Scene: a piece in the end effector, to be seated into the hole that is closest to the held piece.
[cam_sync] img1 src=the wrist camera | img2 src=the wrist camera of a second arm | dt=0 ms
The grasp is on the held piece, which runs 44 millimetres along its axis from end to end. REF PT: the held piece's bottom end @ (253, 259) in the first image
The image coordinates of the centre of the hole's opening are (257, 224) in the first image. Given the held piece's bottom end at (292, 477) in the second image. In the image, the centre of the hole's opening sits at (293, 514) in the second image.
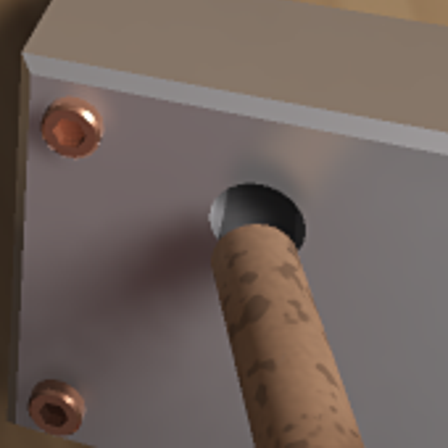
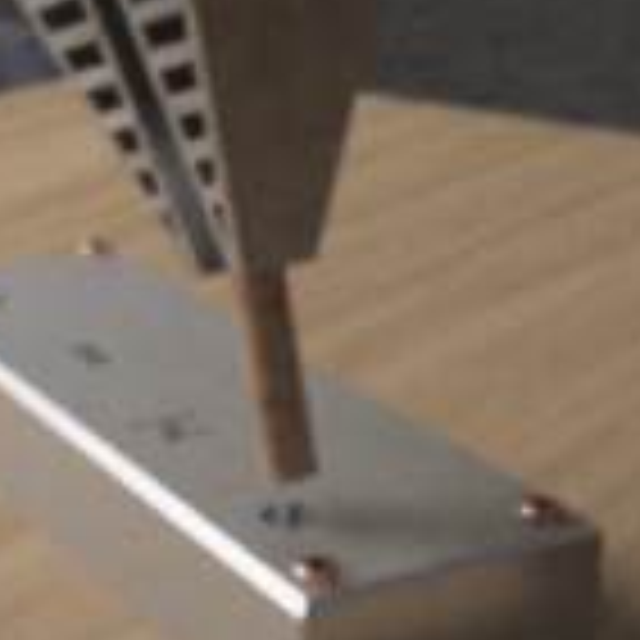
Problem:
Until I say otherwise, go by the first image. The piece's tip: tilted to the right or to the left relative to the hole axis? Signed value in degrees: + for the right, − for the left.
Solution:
-17
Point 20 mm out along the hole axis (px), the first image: (229, 390)
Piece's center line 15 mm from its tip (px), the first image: (294, 397)
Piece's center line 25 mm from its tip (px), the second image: (259, 277)
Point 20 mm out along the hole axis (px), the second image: (291, 362)
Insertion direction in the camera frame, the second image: [-0.01, 0.94, 0.35]
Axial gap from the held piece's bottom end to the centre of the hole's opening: 4.8 mm
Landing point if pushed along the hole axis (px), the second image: (292, 513)
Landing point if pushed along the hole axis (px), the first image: (259, 224)

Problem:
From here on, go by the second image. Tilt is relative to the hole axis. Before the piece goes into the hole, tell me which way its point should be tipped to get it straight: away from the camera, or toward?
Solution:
Away
